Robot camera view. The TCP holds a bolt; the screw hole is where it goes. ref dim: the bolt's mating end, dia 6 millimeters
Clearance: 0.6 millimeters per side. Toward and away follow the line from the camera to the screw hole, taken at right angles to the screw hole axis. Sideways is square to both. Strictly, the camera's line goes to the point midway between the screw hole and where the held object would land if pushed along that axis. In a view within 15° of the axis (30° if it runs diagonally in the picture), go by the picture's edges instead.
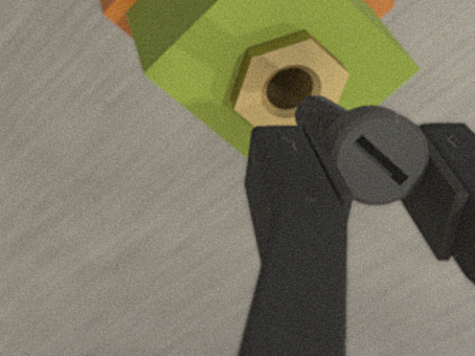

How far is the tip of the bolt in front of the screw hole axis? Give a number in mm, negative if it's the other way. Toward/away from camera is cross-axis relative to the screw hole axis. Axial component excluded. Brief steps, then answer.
Tip at (313, 114), screw hole at (291, 91)
Gap along the axis ≈ 6.9 mm
Pushed straight in, it lands at (301, 92)
Its miss has a component of 5.6 px away from the viewer
Scale that way ≈ 5.56 px/mm
Offset = 5.6 / 5.56 = 1.0 mm
Answer: -1.0
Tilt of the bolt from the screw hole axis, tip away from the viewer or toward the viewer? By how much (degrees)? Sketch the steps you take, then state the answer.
Tip at (313, 114)
30 mm back along its center line: (376, 157)
If it were straight, that would be at (379, 231)
The difference has a component of 58.9 px toward the viewer
At about 6.55 px/mm, that's 58.9 / 6.55 = 9.0 mm
Its rear end leans asin(9.0 / 30) = 17° that way, so its tip points away from the viewer
Answer: away, 17°
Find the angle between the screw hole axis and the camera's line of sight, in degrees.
32°
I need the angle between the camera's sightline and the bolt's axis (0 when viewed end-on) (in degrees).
17°
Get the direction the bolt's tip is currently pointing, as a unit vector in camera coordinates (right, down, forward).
[0.04, -0.25, 0.97]
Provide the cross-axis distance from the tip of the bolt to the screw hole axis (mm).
1.7 mm
